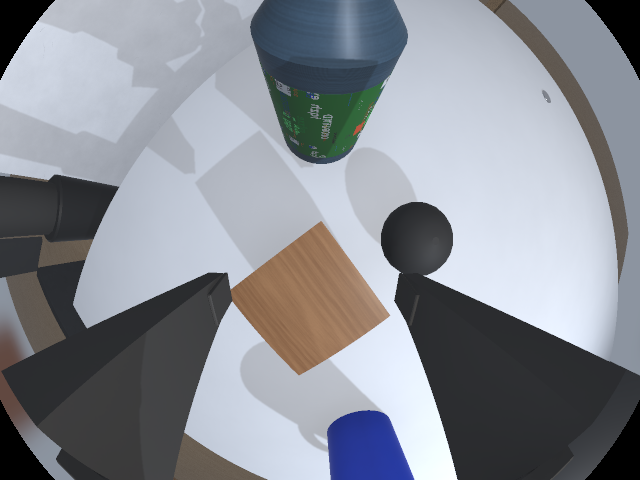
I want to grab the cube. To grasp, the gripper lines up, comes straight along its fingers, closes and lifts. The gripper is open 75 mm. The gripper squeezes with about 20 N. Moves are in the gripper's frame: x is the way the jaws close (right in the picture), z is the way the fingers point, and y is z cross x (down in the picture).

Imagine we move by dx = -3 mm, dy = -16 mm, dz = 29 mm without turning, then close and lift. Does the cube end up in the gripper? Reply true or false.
false

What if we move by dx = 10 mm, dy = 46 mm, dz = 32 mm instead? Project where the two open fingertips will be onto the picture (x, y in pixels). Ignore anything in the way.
(272, 323) and (383, 321)

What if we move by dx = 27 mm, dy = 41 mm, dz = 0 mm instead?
(293, 354) and (425, 345)

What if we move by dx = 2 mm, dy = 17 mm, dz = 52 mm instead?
(261, 271) and (370, 271)

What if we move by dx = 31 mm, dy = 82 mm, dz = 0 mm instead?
(303, 394) and (413, 385)

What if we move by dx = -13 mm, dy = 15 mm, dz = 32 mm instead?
(231, 281) and (355, 283)

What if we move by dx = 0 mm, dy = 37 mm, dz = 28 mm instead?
(254, 315) and (372, 315)

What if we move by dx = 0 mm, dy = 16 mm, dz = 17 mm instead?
(244, 296) and (381, 296)
